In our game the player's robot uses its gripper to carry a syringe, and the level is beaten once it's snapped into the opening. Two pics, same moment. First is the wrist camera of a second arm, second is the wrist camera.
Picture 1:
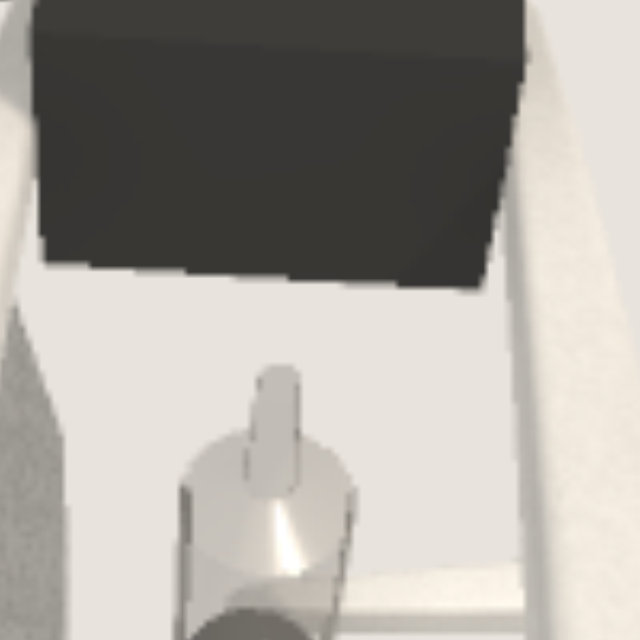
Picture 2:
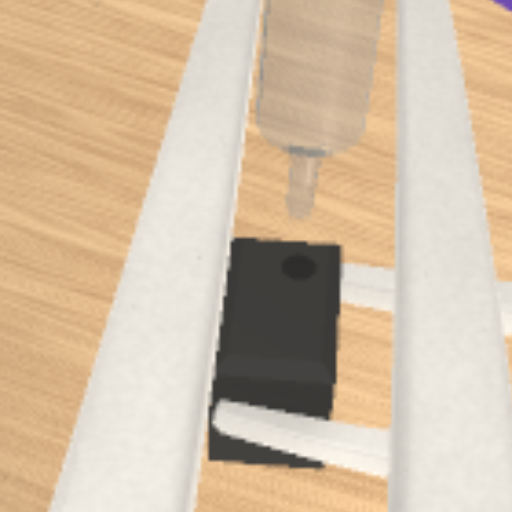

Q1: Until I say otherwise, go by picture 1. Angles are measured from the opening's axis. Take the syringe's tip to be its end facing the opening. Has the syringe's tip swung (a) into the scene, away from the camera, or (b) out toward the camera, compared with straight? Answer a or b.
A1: a

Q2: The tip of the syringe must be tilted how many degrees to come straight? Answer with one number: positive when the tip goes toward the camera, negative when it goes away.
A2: +2°
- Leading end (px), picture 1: (279, 382)
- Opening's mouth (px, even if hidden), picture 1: (168, 213)
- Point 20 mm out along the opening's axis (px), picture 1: (165, 369)
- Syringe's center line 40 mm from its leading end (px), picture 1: (254, 629)
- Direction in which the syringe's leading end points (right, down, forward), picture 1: [-0.02, -0.74, -0.67]
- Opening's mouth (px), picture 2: (298, 267)
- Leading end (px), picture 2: (299, 210)
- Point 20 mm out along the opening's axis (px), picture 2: (305, 177)
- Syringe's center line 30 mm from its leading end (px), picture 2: (318, 47)
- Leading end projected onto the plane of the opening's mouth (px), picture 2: (291, 307)
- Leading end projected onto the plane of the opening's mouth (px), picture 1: (294, 214)

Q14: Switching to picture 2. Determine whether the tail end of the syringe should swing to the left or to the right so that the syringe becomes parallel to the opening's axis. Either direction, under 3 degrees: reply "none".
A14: none
